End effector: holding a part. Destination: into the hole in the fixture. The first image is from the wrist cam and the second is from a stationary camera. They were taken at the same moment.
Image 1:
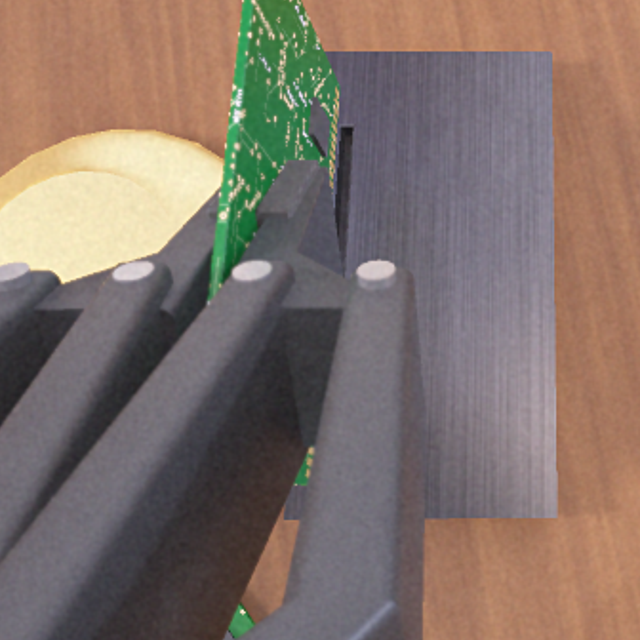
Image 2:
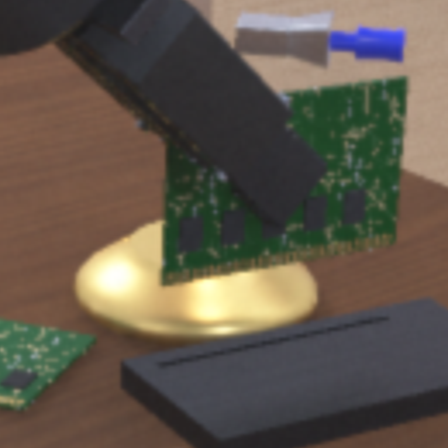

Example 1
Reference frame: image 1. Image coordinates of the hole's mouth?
(334, 290)
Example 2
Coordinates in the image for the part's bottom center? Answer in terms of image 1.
(322, 271)
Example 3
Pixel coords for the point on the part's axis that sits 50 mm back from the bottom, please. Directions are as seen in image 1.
(238, 177)
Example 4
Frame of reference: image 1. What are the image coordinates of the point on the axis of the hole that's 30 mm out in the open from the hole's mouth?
(299, 253)
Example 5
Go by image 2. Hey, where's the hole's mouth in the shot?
(277, 339)
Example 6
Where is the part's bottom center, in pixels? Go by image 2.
(281, 264)
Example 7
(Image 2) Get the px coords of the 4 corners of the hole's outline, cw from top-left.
(157, 362), (385, 314), (391, 318), (162, 366)
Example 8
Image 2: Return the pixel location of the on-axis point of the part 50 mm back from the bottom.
(291, 104)
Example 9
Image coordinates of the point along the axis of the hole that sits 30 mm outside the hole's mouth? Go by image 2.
(282, 247)
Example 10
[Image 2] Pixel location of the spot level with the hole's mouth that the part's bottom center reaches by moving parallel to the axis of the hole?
(277, 345)
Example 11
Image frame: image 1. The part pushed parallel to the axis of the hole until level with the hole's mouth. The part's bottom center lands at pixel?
(350, 301)
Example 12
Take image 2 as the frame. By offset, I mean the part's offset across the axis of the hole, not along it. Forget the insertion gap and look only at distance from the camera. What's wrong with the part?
Too close to the camera.
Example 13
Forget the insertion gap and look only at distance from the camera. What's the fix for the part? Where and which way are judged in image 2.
Move it away from the camera.
